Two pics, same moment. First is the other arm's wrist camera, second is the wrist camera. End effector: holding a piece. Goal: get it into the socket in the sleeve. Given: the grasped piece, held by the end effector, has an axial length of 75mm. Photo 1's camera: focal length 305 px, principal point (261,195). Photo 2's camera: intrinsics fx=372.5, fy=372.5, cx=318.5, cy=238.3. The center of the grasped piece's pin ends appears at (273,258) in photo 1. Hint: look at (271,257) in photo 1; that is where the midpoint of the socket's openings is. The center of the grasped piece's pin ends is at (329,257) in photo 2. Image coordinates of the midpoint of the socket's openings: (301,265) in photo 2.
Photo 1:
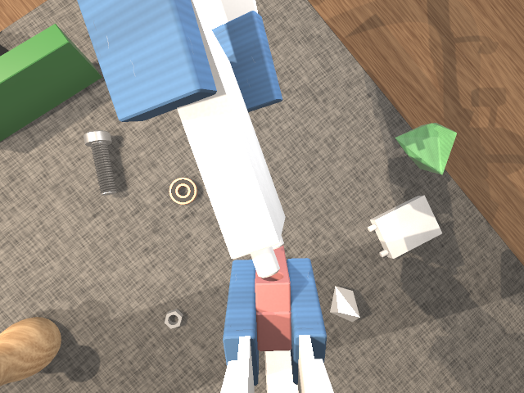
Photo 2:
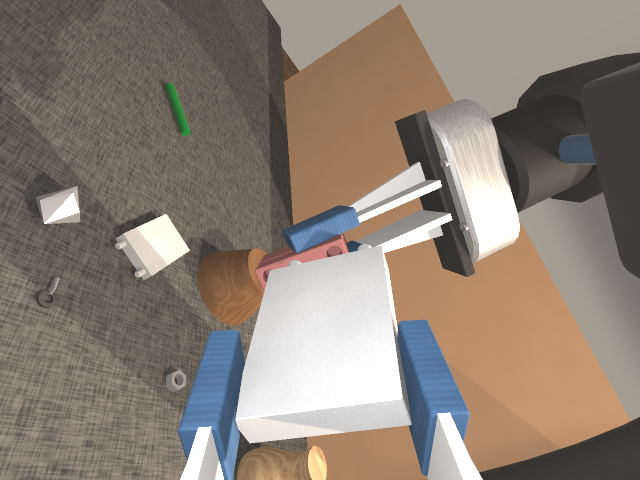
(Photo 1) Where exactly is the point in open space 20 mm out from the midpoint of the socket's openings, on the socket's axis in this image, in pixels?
(269,205)
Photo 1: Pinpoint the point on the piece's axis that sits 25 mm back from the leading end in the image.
(248,187)
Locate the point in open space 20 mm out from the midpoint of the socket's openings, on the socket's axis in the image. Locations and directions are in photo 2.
(297,281)
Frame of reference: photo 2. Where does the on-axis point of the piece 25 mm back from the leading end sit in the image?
(327,296)
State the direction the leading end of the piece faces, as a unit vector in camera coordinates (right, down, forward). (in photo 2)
[0.06, -0.56, 0.82]
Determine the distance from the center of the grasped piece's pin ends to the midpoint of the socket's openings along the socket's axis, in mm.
5.3
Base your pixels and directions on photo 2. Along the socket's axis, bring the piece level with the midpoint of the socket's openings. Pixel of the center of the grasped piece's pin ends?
(329,253)
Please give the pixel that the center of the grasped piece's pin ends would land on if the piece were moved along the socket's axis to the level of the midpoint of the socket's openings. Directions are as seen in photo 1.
(274,273)
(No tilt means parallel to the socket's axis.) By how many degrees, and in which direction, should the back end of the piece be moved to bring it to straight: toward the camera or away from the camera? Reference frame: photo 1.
8°, toward the camera
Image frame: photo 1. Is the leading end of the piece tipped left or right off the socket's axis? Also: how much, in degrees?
18 degrees right
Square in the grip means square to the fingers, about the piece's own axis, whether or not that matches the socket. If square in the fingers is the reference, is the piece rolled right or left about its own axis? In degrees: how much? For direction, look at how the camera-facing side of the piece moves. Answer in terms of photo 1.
16 degrees right
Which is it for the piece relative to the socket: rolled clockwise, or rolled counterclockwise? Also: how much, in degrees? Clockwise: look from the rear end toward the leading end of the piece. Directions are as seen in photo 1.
4 degrees clockwise
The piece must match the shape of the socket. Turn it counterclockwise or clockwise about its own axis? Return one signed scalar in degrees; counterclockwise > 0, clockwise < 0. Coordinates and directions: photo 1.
4
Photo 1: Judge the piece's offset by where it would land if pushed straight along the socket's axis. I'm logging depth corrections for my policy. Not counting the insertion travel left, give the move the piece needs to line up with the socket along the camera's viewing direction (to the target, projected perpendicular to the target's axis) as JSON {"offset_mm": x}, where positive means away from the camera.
{"offset_mm": 14.1}
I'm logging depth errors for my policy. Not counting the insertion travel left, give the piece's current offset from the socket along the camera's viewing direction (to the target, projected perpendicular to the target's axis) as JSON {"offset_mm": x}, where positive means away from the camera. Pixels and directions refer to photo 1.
{"offset_mm": -14.1}
